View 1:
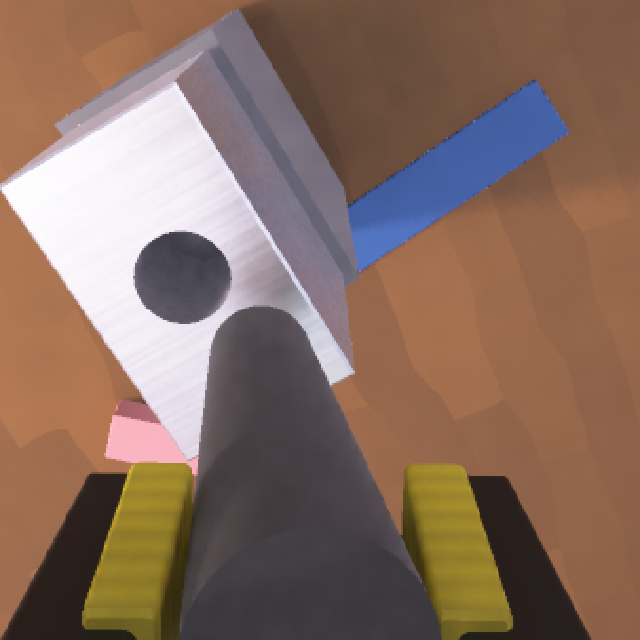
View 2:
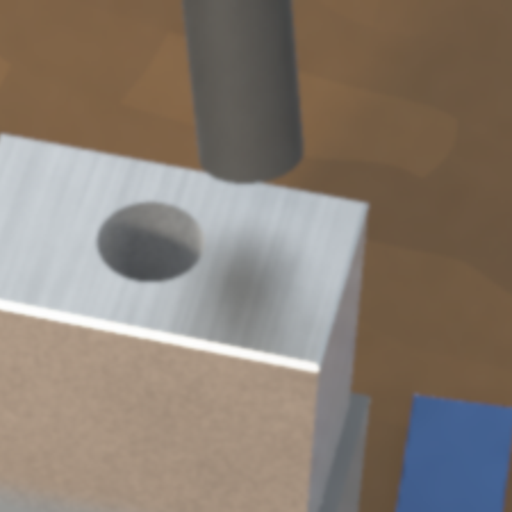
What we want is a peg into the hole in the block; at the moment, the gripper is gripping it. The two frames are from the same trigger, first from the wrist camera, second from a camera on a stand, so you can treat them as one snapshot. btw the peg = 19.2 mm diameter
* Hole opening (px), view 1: (182, 278)
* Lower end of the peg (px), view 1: (260, 356)
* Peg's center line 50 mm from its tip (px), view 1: (273, 436)
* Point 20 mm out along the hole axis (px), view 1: (167, 317)
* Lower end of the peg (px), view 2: (251, 154)
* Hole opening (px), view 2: (150, 241)
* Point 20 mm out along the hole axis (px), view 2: (151, 167)
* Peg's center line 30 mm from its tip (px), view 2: (237, 11)
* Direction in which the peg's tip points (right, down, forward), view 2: [0.13, 0.74, 0.66]
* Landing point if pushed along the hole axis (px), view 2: (248, 219)
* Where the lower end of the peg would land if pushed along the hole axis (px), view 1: (264, 319)
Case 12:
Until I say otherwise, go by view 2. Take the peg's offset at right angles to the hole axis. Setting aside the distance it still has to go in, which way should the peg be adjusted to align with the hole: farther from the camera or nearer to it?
Nearer
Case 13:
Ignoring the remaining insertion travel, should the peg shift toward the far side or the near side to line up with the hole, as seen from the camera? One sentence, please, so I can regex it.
It should shift toward the near side.
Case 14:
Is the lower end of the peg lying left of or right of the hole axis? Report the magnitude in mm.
Right, 18 mm
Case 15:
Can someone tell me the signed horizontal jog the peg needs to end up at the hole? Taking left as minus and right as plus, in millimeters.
-18 mm
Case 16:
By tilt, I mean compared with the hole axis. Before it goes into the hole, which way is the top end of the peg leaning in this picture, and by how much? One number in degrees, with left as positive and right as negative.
7°
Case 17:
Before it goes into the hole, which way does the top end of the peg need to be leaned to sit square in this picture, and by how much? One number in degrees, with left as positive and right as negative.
-7°
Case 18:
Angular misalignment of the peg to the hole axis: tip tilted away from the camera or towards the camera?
Towards
